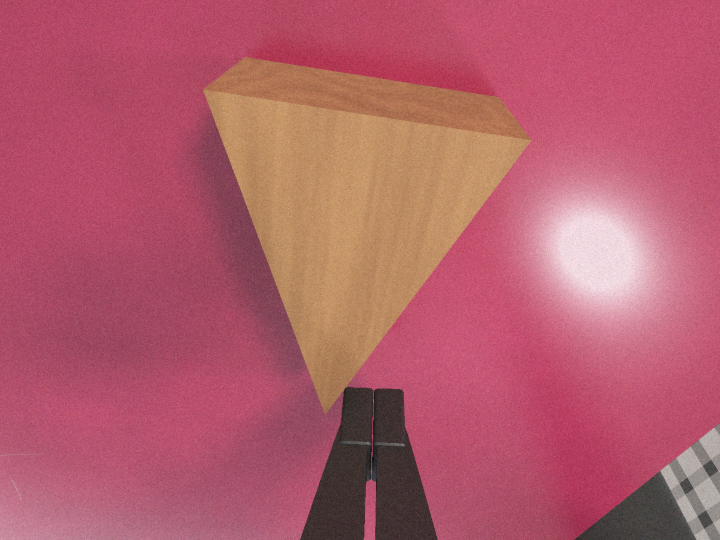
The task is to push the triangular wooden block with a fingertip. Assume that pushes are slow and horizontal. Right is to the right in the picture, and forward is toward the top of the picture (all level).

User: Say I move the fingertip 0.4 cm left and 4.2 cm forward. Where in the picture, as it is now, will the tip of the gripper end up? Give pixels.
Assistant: [359, 306]

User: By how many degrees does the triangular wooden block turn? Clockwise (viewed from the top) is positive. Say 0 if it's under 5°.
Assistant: 25

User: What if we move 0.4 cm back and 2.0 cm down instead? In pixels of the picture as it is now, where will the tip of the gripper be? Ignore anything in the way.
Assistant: [374, 370]

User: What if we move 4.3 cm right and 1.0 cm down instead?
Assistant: [500, 388]
